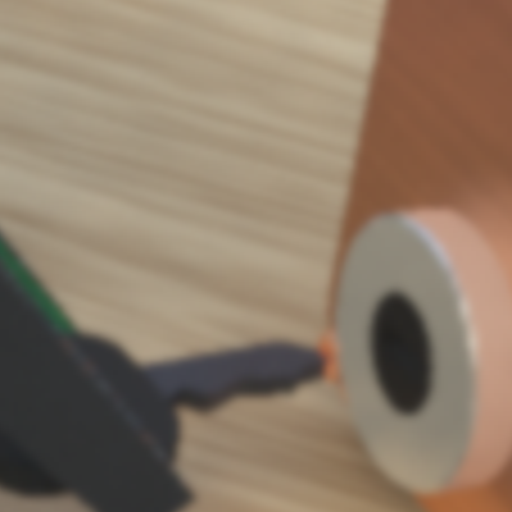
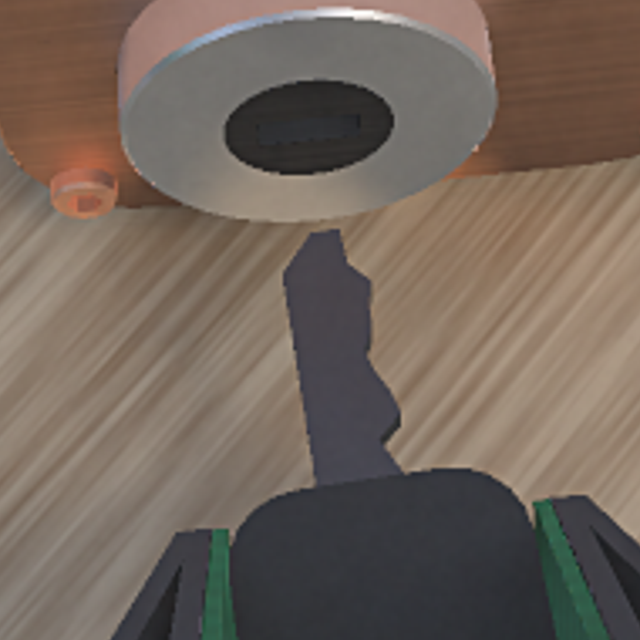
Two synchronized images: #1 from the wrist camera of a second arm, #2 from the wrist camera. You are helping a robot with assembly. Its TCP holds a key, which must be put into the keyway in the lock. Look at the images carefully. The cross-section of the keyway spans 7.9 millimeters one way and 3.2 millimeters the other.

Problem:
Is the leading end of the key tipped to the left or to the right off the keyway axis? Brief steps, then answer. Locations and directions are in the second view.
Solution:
Leading end at (325, 238)
30 mm back along its center line: (391, 621)
If it were straight, that would be at (362, 624)
The difference has a component of 29.3 px to the right
At about 14.74 px/mm, that's 29.3 / 14.74 = 2.0 mm
Its tail end leans asin(2.0 / 30) = 4° that way, so its leading end points to the left
So: Left
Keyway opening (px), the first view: (401, 353)
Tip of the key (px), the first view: (320, 364)
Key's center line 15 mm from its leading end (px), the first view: (194, 386)
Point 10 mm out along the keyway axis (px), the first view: (317, 364)
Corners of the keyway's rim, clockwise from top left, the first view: (386, 320), (422, 362), (416, 387), (380, 345)
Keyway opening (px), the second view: (308, 129)
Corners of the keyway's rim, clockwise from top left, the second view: (255, 123), (359, 112), (360, 135), (258, 145)
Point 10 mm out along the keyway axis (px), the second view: (319, 243)
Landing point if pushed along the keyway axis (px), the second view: (314, 126)
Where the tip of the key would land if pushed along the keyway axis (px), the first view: (403, 353)

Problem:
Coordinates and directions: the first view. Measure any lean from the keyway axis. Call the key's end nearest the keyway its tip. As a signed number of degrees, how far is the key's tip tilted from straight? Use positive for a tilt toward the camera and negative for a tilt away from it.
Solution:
-3°

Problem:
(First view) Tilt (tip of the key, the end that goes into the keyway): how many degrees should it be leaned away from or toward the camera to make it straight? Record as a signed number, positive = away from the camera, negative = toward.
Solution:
-3°
